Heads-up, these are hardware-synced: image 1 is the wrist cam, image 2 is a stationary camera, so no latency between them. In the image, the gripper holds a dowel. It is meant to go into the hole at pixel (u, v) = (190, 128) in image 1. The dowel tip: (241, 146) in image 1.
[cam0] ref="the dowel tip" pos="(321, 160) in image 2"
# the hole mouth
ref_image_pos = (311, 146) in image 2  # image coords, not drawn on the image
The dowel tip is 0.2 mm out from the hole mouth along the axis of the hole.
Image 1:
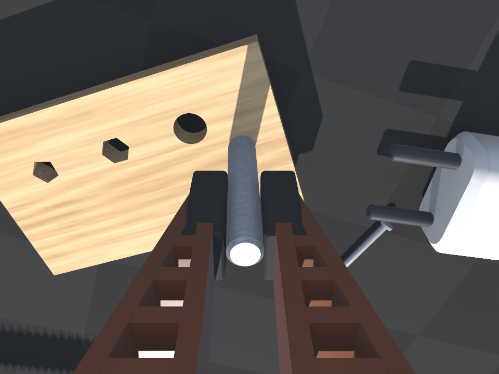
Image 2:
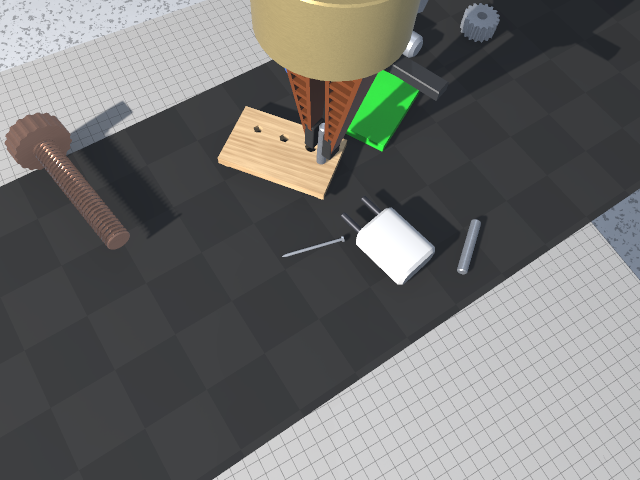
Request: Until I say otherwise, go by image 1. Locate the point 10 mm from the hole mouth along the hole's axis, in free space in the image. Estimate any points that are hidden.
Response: (185, 147)
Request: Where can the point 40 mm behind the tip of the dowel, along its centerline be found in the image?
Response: (245, 253)
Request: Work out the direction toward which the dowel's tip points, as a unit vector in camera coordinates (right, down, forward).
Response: [-0.02, -0.53, 0.84]
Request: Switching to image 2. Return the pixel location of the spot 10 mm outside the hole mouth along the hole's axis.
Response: (311, 138)
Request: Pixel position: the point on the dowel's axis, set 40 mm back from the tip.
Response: (324, 126)
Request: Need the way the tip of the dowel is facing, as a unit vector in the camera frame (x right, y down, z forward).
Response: [-0.05, 0.40, 0.91]
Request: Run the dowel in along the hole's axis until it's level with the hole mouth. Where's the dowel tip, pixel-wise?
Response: (321, 161)
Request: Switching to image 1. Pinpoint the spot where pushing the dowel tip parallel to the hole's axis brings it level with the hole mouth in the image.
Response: (241, 146)
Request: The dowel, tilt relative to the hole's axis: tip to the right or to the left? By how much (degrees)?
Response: Left, 1°
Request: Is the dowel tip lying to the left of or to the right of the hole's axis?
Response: Right
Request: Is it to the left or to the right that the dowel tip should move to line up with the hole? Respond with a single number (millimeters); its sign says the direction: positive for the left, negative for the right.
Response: +13.0
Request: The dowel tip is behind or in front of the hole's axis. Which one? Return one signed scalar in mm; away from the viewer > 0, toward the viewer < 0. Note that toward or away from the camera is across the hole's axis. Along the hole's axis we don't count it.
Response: +2.9
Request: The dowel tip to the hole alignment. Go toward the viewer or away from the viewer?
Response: Toward
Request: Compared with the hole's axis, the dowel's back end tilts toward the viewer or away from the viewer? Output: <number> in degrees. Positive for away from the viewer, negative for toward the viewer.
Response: +1
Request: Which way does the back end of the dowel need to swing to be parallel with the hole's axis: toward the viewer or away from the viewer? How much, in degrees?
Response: Toward, 1°
